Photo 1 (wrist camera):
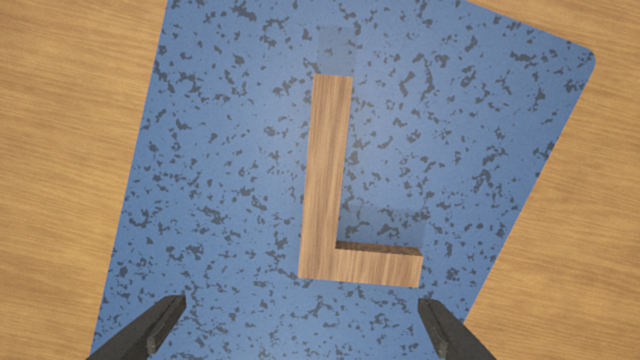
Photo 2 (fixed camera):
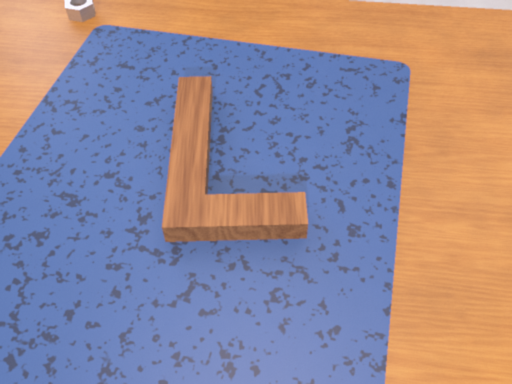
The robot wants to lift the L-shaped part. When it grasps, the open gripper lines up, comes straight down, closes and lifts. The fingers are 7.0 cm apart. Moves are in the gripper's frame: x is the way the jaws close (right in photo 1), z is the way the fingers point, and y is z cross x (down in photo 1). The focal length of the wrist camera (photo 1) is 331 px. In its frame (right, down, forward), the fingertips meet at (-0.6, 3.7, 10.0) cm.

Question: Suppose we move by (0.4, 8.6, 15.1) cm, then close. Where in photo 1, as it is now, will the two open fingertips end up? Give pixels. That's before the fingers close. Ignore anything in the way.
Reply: (275, 286) and (362, 287)

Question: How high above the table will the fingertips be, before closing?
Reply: 0.7 cm

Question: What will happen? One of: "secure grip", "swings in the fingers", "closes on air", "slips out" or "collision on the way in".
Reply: closes on air

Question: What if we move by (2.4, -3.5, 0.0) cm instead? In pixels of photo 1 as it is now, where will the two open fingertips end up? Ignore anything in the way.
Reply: (262, 191) and (514, 194)
